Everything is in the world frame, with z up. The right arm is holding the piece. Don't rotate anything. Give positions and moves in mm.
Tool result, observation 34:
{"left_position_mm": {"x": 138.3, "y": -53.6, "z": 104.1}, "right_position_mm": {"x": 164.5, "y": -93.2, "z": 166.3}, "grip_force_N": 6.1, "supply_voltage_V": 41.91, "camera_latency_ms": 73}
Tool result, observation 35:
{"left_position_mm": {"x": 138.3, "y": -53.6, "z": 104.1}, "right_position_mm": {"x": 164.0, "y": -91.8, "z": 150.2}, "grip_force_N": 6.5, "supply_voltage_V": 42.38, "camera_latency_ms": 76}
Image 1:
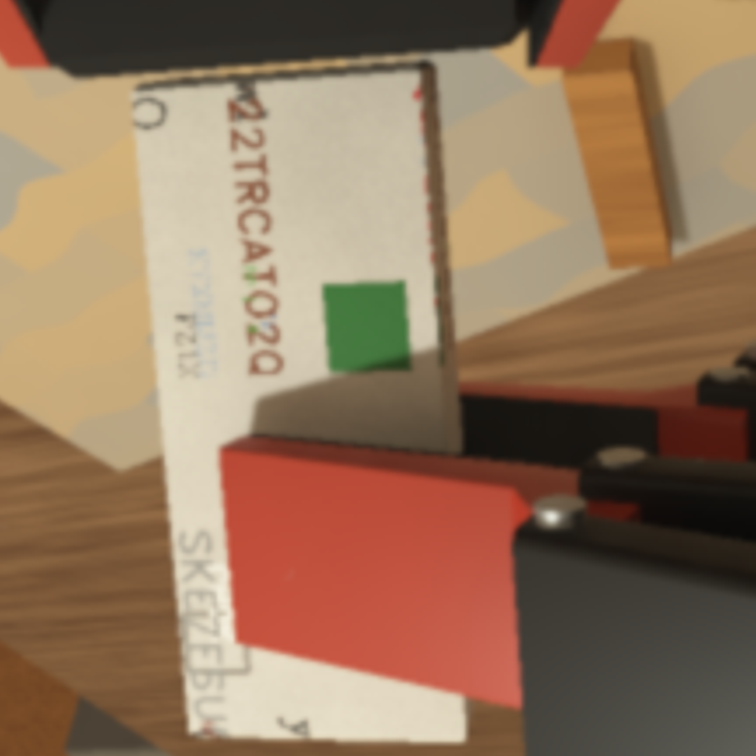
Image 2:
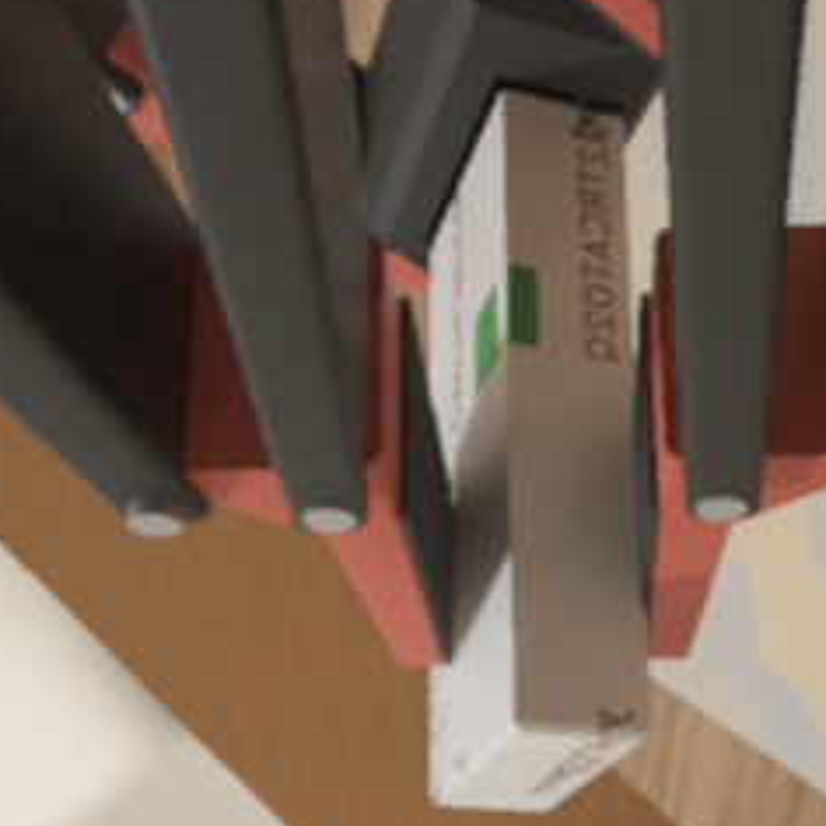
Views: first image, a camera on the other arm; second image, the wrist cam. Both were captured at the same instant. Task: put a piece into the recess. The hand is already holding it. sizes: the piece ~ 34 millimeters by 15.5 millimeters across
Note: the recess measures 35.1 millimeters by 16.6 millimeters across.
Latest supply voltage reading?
42.38 V
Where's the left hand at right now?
{"x": 138.3, "y": -53.6, "z": 104.1}
